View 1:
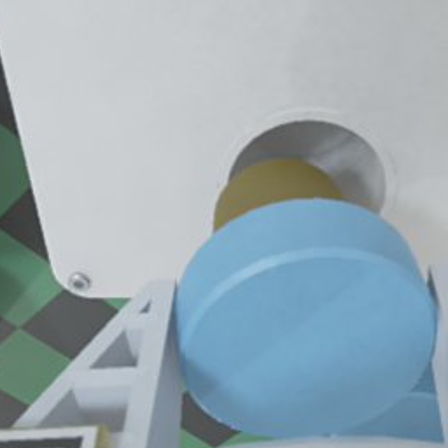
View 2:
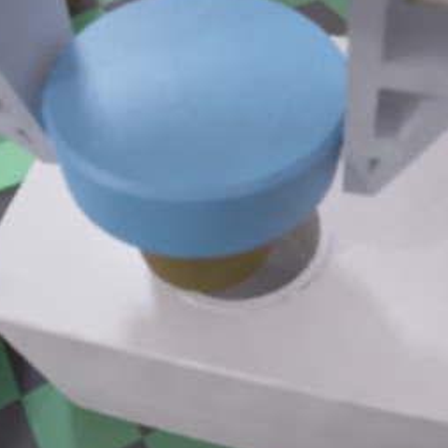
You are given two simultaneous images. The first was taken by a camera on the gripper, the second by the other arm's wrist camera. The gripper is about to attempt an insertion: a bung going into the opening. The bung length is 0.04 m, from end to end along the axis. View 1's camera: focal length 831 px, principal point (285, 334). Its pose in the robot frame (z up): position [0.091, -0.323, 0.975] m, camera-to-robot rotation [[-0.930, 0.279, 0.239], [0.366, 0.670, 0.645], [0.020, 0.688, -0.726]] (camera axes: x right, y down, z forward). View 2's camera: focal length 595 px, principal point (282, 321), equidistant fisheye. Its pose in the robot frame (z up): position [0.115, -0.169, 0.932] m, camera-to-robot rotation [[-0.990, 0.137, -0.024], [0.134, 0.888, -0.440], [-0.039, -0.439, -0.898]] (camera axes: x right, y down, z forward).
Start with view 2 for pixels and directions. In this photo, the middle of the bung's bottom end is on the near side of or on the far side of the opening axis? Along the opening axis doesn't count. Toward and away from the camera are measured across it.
Near side
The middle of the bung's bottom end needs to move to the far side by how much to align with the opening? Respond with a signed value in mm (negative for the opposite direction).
1
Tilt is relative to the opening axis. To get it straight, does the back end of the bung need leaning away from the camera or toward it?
Away from the camera
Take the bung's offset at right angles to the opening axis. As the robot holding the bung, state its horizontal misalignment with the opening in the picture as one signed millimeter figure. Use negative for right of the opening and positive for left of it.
+7 mm
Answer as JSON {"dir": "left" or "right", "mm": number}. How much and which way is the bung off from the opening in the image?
{"dir": "left", "mm": 7}
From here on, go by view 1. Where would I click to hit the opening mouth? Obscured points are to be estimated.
(306, 192)
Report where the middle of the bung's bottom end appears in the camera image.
(278, 215)
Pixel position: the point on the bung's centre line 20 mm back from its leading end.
(293, 279)
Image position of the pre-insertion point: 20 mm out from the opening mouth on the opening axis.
(311, 255)
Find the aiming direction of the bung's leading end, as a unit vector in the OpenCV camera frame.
[-0.14, -0.68, 0.72]
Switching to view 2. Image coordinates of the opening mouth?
(239, 228)
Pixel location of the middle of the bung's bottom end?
(205, 232)
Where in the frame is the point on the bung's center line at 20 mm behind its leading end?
(201, 163)
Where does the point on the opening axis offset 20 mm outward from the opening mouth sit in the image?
(228, 160)
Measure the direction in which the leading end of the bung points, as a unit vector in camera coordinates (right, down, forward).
[-0.08, 0.42, 0.90]
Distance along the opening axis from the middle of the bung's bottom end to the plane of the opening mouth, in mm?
3 mm
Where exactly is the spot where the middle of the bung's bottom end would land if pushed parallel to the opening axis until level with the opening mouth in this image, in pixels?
(207, 239)
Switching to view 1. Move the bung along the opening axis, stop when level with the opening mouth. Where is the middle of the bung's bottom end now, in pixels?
(278, 208)
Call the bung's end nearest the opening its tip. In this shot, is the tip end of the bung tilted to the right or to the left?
It's tilted to the left.
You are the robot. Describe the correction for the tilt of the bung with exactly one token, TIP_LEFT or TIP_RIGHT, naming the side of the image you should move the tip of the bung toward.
TIP_RIGHT
